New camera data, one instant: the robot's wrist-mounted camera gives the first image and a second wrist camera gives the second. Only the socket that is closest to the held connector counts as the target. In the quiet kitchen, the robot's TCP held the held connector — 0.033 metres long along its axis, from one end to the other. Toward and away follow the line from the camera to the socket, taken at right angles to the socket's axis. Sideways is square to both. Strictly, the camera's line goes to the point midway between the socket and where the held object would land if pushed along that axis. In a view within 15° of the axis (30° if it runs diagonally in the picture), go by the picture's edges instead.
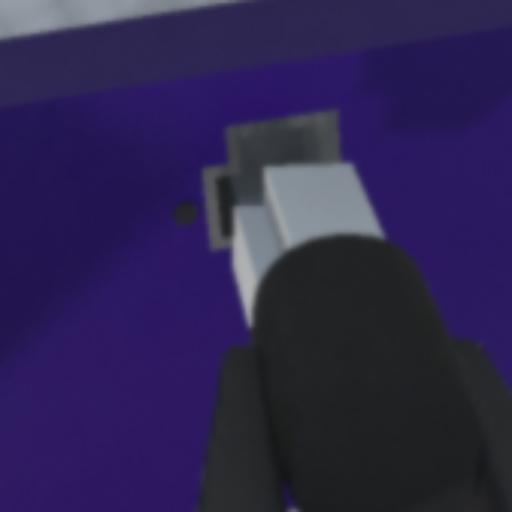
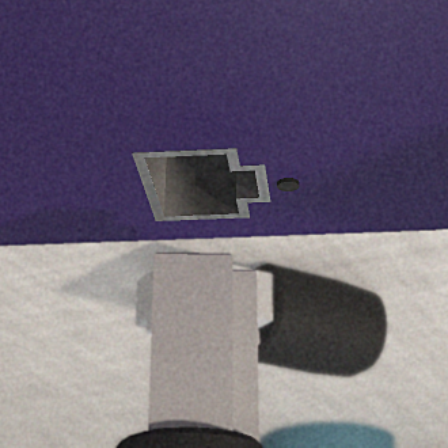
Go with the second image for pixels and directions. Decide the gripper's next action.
Turn the held connector 7 degrees counterclockwise, as seen from its tail end. Shift the held connector 1 mm closer to the camera. Then guide it straight in.
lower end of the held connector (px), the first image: (303,231)
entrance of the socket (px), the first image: (287,197)
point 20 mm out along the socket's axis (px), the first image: (328,305)
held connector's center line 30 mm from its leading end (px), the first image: (375,434)
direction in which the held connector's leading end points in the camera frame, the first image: [0.00, -0.53, 0.85]
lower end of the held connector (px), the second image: (192,279)
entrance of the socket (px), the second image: (193,186)
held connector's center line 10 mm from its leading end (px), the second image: (191,391)
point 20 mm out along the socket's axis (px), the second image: (189,405)
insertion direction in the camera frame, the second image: [0.01, -0.84, 0.54]
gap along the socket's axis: 9 mm
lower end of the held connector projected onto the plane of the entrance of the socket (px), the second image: (194,190)
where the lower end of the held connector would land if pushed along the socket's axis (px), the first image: (287,188)
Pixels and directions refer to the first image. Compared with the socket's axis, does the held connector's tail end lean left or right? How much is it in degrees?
left, 1 degree
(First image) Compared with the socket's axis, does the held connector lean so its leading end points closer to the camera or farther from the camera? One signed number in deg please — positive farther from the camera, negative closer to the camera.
-1
